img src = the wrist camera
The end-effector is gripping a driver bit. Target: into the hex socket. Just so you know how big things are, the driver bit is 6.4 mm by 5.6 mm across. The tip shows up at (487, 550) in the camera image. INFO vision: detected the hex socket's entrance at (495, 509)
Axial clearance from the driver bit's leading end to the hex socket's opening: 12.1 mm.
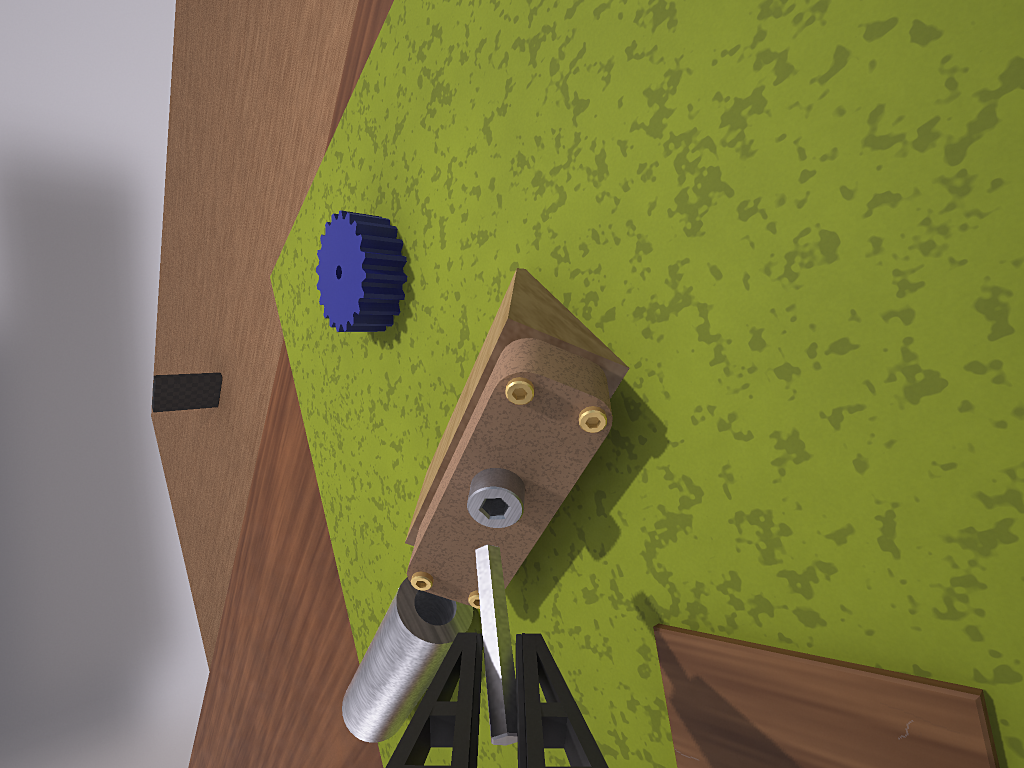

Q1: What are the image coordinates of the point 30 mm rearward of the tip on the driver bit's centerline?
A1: (501, 690)
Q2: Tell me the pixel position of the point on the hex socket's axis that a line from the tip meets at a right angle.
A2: (490, 547)
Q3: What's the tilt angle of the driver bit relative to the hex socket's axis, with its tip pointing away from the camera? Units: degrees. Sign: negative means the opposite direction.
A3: -8
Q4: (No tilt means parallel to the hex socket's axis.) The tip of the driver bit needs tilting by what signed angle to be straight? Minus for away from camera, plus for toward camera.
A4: -8°
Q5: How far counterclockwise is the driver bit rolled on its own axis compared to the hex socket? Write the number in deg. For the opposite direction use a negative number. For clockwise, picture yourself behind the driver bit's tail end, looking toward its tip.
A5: 21
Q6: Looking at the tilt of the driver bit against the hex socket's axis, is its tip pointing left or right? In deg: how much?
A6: Left, 12 deg
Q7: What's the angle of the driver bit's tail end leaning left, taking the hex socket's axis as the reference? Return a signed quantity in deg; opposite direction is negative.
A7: -12
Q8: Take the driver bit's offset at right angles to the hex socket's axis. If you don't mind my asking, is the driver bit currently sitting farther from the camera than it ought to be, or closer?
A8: farther
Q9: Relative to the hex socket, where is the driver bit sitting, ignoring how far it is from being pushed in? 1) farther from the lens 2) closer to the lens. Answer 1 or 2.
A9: 1
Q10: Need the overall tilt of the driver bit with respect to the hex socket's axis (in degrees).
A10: 15 deg
